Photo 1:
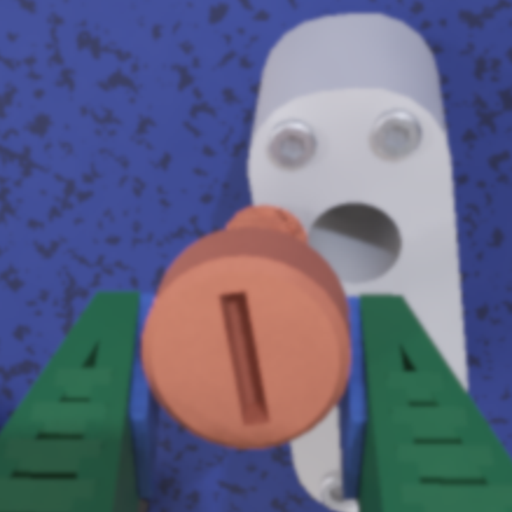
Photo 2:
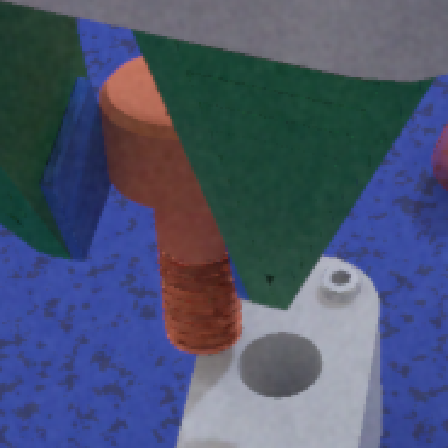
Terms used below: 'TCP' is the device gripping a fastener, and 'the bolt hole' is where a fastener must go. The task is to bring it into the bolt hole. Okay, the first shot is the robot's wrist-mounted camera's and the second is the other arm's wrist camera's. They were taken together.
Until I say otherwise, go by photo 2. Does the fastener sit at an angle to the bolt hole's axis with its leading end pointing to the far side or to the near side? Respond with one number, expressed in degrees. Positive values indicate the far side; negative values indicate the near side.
-10

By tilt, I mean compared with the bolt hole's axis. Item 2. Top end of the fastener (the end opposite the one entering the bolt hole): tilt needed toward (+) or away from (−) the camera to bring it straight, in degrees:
10°
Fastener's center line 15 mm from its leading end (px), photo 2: (196, 227)

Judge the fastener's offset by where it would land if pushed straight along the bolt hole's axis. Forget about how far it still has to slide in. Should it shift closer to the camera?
Yes

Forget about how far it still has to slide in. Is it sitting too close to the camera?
No
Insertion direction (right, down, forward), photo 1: [0.10, -0.46, 0.88]
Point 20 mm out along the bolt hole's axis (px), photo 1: (354, 342)
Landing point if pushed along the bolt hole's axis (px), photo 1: (266, 233)
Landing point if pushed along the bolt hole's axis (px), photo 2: (206, 345)
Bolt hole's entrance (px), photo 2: (280, 364)
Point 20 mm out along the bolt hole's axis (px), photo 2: (265, 244)
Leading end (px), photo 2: (204, 332)
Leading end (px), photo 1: (265, 243)
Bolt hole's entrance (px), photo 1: (354, 243)
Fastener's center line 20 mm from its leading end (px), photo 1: (253, 309)

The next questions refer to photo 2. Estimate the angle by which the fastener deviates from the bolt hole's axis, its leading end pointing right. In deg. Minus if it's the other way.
-5

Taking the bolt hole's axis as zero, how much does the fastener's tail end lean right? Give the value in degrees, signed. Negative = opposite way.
5
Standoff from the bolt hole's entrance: 2.4 mm
